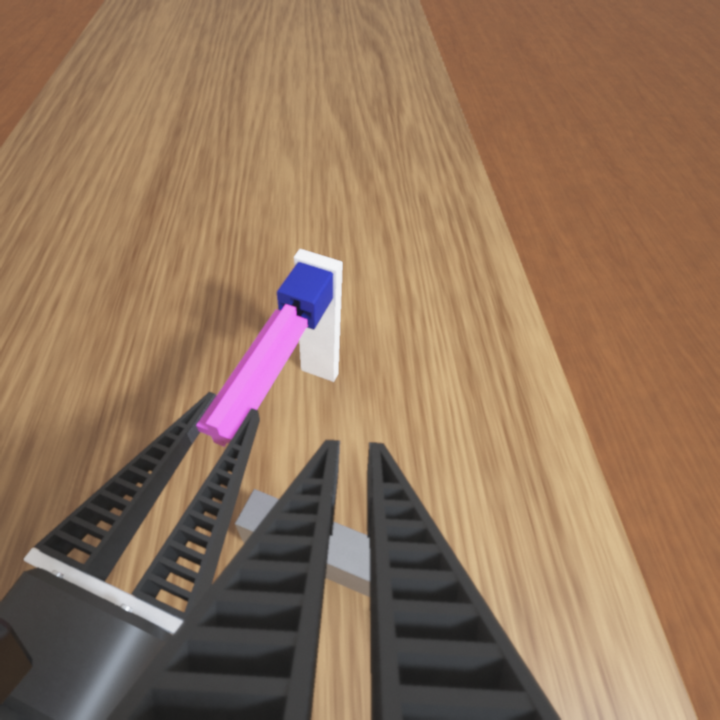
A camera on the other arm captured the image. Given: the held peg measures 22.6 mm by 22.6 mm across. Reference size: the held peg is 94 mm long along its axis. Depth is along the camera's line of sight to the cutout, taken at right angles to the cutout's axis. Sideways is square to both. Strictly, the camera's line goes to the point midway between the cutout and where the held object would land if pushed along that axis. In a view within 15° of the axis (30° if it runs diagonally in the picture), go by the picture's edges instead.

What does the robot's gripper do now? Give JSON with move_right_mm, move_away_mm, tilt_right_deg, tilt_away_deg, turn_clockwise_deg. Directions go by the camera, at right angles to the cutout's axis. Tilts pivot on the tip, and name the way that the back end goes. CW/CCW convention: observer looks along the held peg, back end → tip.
{"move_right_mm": 0.0, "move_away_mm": -0.1, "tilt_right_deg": 0, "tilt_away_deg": 0, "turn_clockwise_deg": 0}

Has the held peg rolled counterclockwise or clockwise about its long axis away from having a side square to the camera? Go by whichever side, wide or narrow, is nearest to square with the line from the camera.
counterclockwise

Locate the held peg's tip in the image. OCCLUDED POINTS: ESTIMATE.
(291, 317)

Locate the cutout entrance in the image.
(295, 311)

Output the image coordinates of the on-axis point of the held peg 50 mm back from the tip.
(254, 374)

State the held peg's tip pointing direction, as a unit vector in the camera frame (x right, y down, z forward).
[0.37, -0.73, 0.57]

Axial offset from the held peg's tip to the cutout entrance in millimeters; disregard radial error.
6 mm

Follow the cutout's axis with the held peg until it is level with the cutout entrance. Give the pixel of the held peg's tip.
(295, 311)
